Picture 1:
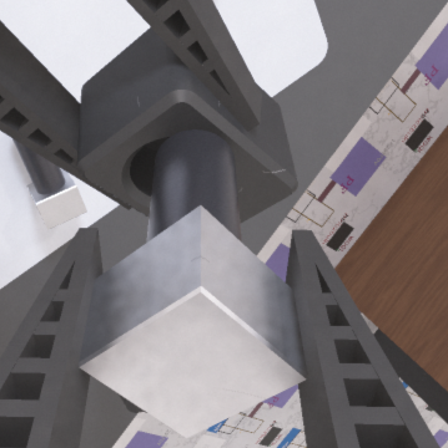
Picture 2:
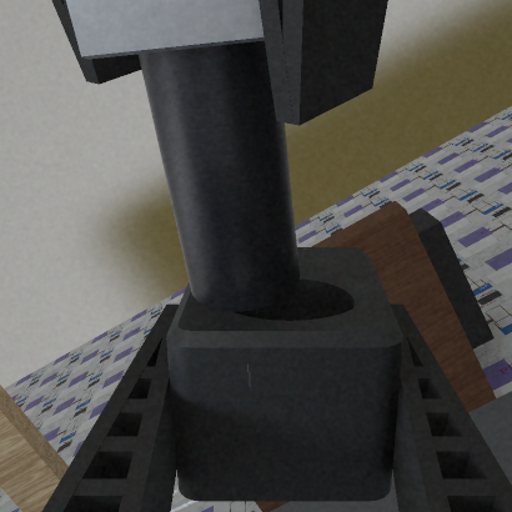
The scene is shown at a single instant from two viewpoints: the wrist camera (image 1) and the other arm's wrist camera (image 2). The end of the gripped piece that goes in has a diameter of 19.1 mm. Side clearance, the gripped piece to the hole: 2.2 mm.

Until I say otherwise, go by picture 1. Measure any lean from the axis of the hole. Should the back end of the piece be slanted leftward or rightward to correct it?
It should be slanted rightward.
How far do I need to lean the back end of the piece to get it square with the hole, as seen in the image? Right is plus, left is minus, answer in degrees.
4°
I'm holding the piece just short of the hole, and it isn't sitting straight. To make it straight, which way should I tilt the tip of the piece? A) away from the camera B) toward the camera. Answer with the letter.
B
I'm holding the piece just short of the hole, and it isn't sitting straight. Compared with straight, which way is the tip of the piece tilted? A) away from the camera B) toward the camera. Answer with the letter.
A
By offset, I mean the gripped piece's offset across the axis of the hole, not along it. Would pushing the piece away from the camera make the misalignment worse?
No
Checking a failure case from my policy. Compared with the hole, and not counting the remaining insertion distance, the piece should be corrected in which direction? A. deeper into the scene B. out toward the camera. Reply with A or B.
A
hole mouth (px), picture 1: x=176, y=176
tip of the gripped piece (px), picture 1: x=194, y=164
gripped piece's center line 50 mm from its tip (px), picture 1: x=193, y=319
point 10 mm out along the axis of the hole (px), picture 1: x=179, y=207
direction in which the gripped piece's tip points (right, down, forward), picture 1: [0.04, -0.63, 0.78]
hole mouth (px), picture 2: x=289, y=290
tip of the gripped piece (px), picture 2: x=245, y=279
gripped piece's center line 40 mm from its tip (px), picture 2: x=206, y=35
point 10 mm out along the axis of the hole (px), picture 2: x=289, y=236
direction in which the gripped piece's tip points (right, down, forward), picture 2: [0.10, 0.80, 0.59]
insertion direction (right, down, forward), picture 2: [0.00, 0.92, 0.39]
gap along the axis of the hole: 2.9 mm
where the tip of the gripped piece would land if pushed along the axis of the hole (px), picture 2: x=245, y=294
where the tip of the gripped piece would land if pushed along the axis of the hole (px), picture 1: x=194, y=156
